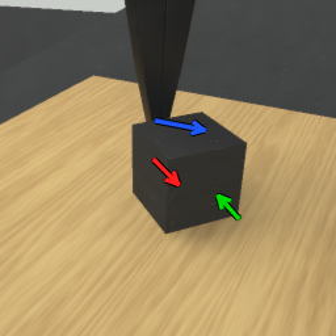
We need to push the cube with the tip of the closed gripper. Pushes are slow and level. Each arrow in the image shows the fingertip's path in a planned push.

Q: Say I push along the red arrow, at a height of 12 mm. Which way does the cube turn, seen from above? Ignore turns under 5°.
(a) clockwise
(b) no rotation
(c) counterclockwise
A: b
